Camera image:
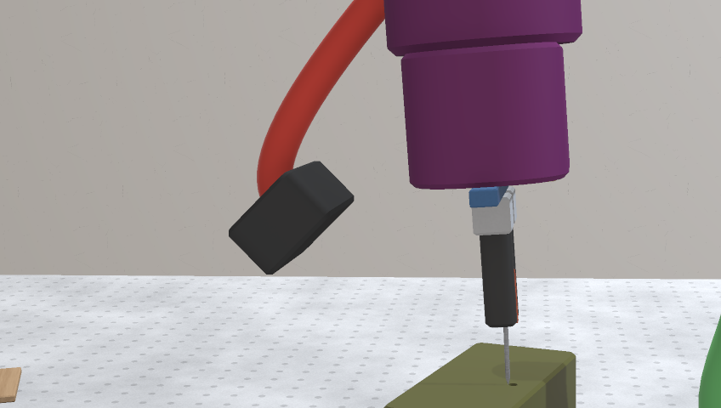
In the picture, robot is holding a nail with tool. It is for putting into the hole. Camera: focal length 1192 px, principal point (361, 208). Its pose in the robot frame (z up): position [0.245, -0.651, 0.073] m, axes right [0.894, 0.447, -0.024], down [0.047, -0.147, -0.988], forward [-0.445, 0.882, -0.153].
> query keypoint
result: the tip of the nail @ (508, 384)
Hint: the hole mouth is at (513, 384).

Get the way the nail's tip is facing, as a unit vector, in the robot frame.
[0.02, 0.04, -1.00]
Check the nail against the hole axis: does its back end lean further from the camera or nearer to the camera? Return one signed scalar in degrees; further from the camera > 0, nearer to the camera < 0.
-2
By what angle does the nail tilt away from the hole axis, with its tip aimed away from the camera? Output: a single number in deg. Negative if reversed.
2
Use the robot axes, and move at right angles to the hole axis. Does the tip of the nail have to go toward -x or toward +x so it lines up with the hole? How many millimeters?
+x, 1.7 mm
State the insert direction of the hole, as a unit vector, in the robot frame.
[0.00, 0.00, -1.00]
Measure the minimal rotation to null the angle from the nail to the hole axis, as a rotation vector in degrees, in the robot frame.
[-2, 1, 0]
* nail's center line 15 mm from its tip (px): (506, 346)
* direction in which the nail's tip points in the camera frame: [0.06, 0.98, 0.18]
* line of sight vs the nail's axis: 71°
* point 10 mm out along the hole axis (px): (512, 359)
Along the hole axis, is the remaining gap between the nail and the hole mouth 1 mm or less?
yes
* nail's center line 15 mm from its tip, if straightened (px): (507, 346)
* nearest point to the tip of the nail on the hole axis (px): (513, 384)
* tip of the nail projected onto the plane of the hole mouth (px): (508, 384)
